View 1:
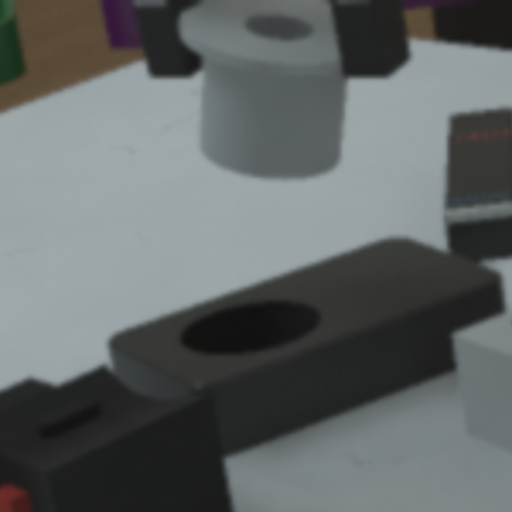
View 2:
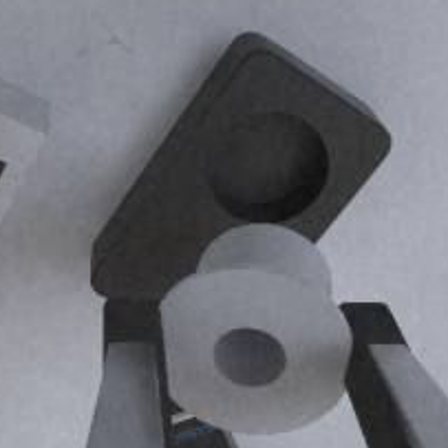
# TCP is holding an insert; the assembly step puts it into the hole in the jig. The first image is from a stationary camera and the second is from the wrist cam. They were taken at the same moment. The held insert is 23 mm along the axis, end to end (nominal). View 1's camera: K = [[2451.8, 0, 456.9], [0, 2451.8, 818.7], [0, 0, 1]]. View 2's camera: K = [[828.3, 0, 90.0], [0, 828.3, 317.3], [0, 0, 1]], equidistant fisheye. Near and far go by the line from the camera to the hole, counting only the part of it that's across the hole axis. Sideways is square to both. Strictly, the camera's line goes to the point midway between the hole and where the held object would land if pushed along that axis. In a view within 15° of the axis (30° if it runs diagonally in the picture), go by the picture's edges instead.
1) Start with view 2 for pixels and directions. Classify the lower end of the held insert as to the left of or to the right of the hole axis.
Left
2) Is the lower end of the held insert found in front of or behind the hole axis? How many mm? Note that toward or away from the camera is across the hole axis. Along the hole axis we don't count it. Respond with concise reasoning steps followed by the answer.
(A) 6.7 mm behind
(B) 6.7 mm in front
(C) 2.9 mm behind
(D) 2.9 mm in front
View 2: leading end at [264, 283], hole at [268, 169]
View 1: leading end at [270, 150], hole at [250, 327]
Let g be the gap along the axis, d the offset away from view 2's camera, and s the offset to the right in view 2
s ≈ -8.3 mm
In view 2 it looks 19.8 mm out along the axis: 0.46 g + 0.89 d + 0.04 s = 19.8
In view 1 it looks 30.7 mm out along the axis: 0.94 g + 0.33 d + 0.06 s = 30.7
Solving: g = 30.8 mm, d = 6.7 mm
=> A
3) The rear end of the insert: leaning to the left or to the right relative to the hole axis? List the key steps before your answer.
Leading end at [264, 283]
20 mm back along its center line: [251, 347]
If it were straight, that would be at [282, 347]
The difference has a component of 28.6 px to the left
At about 5.82 px/mm, that's 28.6 / 5.82 = 4.9 mm
Its rear end leans asin(4.9 / 20) = 14° that way, so its leading end points to the right
=> Left
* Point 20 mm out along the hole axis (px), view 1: [231, 224]
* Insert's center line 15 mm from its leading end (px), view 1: [275, 71]
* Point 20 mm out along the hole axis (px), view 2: [285, 213]
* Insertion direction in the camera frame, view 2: [0.02, -0.58, 0.82]
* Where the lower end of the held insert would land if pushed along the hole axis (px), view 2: [242, 208]
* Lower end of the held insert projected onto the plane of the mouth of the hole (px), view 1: [297, 309]
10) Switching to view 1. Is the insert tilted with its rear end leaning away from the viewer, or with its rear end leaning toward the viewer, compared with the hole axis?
Toward
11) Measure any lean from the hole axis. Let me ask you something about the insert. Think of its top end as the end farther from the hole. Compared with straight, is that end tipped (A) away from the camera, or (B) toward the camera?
B
